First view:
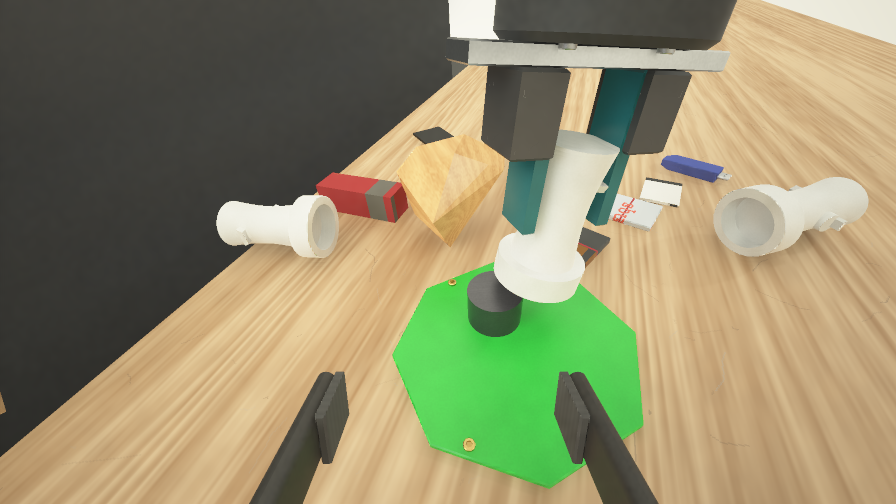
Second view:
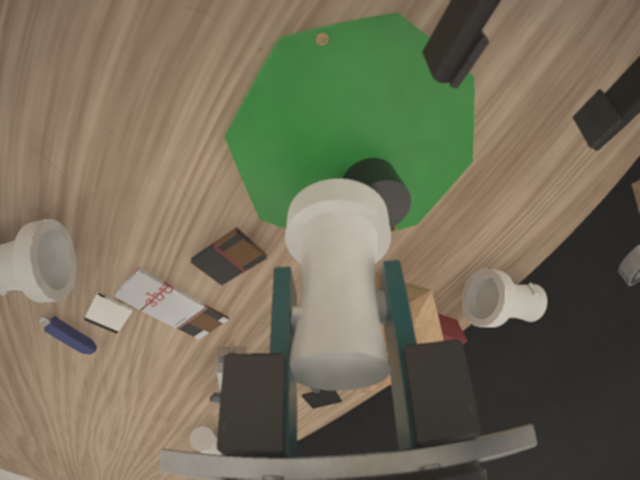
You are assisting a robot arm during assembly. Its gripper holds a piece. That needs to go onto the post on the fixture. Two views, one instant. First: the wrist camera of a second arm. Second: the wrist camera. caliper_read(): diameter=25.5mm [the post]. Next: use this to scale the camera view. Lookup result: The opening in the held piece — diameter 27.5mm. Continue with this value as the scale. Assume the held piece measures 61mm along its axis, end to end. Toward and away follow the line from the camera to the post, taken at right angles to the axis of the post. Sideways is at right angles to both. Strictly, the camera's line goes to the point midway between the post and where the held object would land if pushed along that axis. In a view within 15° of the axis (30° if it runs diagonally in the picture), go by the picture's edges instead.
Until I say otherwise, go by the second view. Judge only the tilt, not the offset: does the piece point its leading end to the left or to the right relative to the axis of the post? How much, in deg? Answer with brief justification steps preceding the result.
Leading end at (337, 218)
50 mm back along its center line: (338, 339)
If it were straight, that would be at (374, 331)
The difference has a component of 36.0 px to the left
At about 3.55 px/mm, that's 36.0 / 3.55 = 10.1 mm
Its rear end leans asin(10.1 / 50) = 12° that way, so its leading end points to the right
Answer: Right, 12 degrees
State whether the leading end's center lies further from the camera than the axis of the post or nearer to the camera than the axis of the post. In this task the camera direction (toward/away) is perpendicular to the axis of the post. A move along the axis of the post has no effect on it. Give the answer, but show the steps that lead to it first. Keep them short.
The second view: leading end at (337, 218), post at (381, 207)
The first view: leading end at (534, 274), post at (495, 290)
Let g be the gap along the axis, d the offset away from the second view's camera, and s the offset to the right in the second view
s ≈ -17.2 mm
In the second view it looks -3.5 mm out along the axis: 0.67 g + 0.74 d + 0.07 s = -3.5
In the first view it looks 17.3 mm across the axis (right is positive): -0.68 d - 0.73 s = 17.3
Solving: g = 4.3 mm, d = -7.0 mm
Answer: Nearer
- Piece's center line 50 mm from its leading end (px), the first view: (569, 169)
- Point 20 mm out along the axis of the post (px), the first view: (496, 257)
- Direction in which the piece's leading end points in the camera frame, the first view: [-0.12, 0.82, 0.56]
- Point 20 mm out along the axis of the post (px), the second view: (398, 241)
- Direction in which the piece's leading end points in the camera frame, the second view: [0.03, -0.72, 0.70]
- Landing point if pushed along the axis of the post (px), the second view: (335, 211)
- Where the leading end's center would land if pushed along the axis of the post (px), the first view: (533, 281)
